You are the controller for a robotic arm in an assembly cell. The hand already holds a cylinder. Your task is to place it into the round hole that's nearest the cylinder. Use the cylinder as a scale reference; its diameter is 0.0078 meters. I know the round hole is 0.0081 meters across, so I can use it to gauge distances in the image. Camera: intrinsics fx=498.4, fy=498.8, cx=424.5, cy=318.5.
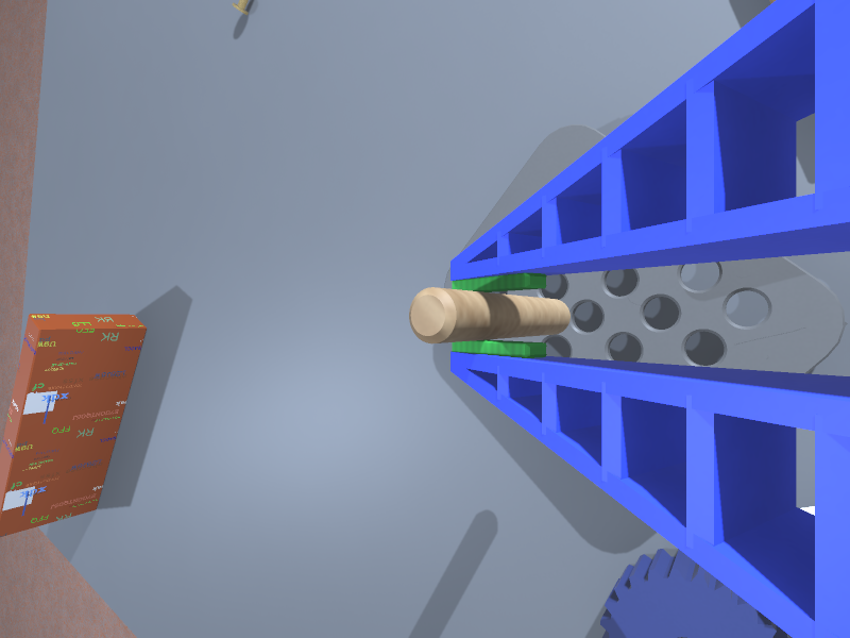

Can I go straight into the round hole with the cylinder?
Yes. It's lined up and straight, so push it straight in.
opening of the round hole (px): (586, 317)
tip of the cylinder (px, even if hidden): (554, 316)
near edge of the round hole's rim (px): (602, 317)
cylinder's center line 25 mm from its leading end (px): (506, 316)
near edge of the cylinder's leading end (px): (567, 316)
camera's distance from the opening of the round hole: 13.6 cm
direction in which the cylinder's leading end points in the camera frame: [0.56, 0.00, 0.83]
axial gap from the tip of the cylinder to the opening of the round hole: 2.41 cm
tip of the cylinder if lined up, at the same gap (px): (554, 316)
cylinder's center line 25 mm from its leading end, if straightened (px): (506, 316)
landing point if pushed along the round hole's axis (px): (586, 317)
